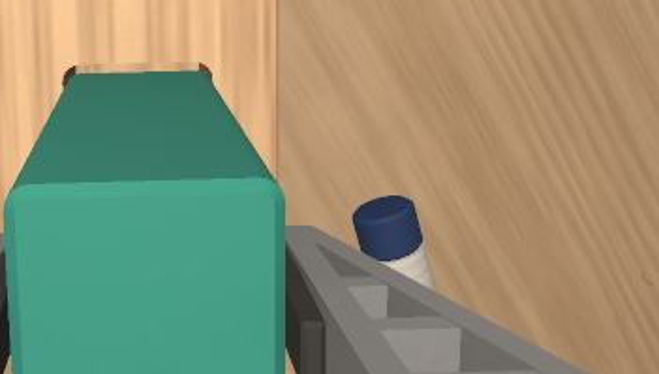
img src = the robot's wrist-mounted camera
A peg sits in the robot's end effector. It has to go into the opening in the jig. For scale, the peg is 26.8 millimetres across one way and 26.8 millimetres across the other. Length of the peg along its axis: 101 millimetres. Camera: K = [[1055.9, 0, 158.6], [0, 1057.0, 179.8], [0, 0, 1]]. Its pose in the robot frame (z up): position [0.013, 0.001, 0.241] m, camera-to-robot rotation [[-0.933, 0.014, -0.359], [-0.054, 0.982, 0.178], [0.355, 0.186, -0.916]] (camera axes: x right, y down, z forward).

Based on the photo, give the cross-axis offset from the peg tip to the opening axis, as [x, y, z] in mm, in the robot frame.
[0.2, -0.5, -0.1]
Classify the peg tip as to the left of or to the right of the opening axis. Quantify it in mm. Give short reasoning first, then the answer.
Tip at (140, 142), opening at (139, 137)
Gap along the axis ≈ 2.0 mm
Pushed straight in, it lands at (140, 140)
Its miss has a component of 1.0 px to the right
Scale that way ≈ 5.25 px/mm
Offset = 1.0 / 5.25 = 0.2 mm
=> 0.2 mm right
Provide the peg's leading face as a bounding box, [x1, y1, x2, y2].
[72, 76, 205, 207]
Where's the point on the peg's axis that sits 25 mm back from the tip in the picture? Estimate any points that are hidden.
(141, 167)
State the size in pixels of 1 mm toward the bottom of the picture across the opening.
5.2
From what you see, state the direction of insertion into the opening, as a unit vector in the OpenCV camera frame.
[-0.02, -0.21, 0.98]
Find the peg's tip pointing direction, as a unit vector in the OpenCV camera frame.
[-0.02, -0.20, 0.98]
